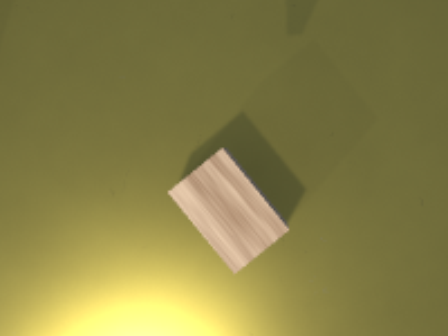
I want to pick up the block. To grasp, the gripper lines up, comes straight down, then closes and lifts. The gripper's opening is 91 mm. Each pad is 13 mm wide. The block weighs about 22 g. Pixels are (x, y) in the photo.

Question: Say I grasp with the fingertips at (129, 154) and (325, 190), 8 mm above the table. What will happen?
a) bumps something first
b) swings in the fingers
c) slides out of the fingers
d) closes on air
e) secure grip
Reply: c
